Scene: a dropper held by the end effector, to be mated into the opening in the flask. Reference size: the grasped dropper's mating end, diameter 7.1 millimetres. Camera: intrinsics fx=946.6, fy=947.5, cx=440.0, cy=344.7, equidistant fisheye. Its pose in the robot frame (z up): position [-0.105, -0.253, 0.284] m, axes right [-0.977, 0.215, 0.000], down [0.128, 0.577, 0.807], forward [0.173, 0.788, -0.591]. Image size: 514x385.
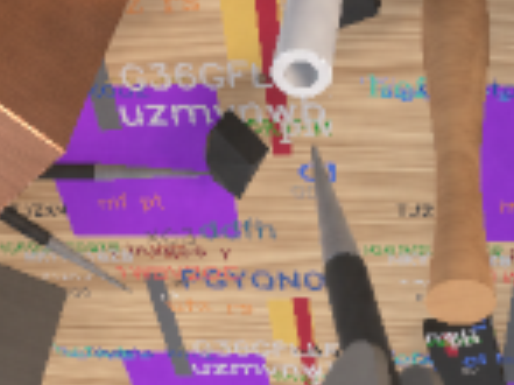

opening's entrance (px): [301, 74]
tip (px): [313, 147]
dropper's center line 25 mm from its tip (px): [327, 201]
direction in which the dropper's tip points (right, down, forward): [-0.22, -0.59, 0.78]
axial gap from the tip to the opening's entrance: 23.4 mm
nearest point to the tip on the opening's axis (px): [289, 140]
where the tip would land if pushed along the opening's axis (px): [323, 81]

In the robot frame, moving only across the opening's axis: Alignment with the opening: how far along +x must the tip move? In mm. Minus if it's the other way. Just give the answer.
4.4

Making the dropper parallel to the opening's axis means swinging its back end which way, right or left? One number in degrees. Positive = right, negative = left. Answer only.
-9

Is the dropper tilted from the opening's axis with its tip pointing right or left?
left

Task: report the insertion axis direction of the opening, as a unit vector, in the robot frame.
[0.00, 0.00, -1.00]

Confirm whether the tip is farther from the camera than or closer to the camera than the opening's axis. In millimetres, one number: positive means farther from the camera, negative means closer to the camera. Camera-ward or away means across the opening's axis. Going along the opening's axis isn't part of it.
1.1

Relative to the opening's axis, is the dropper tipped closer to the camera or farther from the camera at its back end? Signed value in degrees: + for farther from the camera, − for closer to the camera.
-19

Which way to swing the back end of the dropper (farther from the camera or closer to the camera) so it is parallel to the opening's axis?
farther

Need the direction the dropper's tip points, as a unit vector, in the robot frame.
[0.27, 0.22, -0.94]
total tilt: 21°
